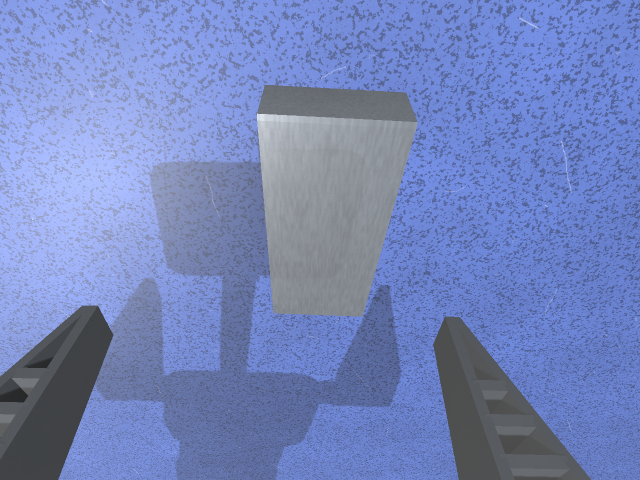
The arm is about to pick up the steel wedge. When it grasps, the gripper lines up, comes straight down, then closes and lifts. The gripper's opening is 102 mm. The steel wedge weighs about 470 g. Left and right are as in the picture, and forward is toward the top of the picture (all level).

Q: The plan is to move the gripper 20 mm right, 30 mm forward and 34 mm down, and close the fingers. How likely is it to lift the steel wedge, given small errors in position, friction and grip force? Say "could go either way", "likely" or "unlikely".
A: could go either way

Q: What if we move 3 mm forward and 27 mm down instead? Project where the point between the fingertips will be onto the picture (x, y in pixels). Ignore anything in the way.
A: [280, 256]

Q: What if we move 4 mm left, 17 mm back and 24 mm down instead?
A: [272, 299]

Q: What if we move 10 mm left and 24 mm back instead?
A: [249, 366]
